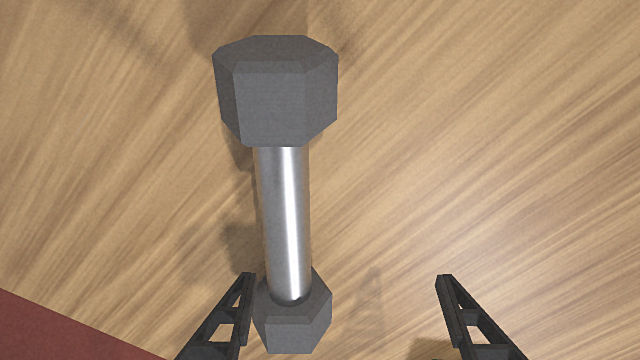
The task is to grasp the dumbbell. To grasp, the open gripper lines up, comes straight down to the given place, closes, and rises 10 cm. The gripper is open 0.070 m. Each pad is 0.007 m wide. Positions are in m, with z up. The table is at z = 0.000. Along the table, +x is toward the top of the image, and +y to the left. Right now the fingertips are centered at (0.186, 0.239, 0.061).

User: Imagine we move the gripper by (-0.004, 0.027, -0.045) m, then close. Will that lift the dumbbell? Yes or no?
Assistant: Yes
